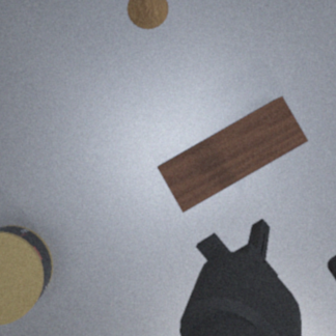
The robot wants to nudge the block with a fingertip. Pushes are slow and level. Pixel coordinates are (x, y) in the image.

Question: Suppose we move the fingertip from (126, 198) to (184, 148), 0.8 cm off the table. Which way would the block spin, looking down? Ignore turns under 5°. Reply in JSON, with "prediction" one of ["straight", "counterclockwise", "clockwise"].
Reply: {"prediction": "clockwise"}
